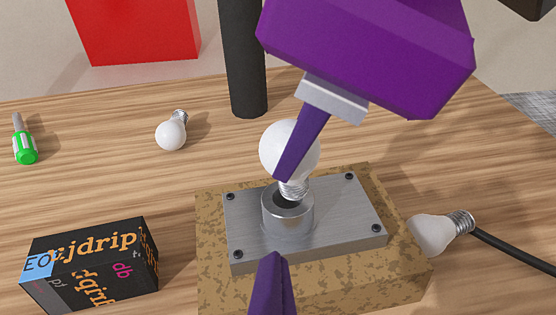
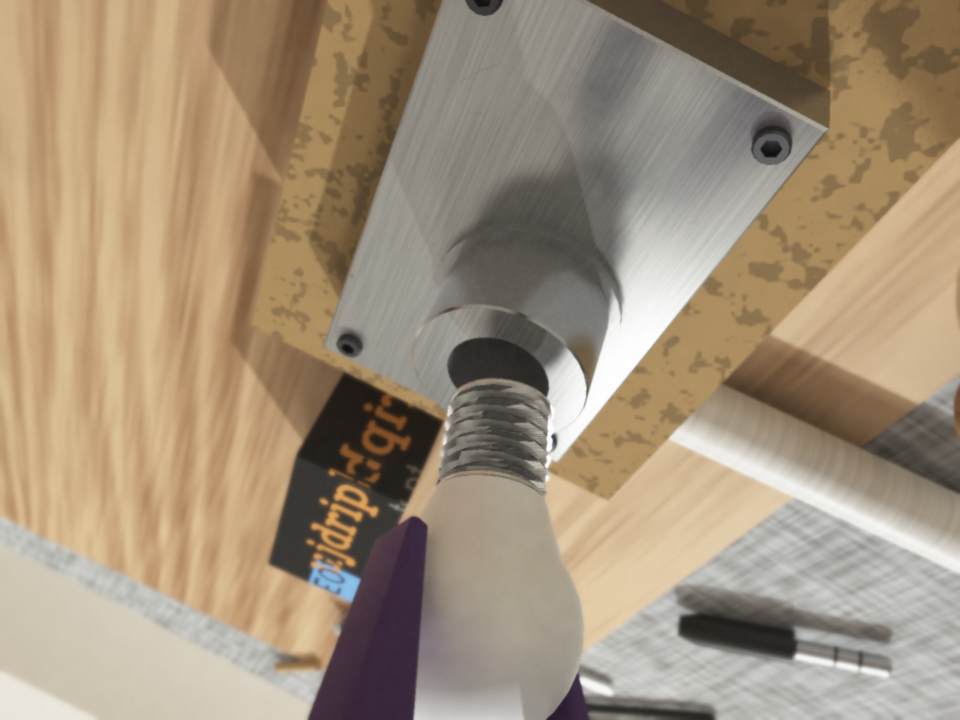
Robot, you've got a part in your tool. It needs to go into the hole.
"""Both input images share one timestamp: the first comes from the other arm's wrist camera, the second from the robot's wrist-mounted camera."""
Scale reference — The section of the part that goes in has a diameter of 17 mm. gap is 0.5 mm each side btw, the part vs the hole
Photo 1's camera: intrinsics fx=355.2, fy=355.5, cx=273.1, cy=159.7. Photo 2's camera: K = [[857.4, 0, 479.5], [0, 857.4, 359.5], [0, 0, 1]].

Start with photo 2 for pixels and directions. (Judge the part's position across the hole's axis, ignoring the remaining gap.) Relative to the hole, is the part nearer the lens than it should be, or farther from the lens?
Nearer
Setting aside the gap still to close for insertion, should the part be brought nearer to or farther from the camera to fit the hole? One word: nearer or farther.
farther
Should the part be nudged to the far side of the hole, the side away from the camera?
Yes
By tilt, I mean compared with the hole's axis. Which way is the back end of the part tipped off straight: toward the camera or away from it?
The back end is tipped away from the camera.
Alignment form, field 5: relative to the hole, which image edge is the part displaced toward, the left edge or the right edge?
Right edge
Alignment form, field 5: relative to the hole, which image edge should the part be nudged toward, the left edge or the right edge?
Left edge
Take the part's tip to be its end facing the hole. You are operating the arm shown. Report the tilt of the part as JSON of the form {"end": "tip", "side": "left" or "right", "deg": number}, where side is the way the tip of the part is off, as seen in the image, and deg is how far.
{"end": "tip", "side": "left", "deg": 12}
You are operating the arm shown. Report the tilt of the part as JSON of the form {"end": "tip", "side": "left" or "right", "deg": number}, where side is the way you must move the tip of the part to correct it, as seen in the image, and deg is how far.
{"end": "tip", "side": "right", "deg": 12}
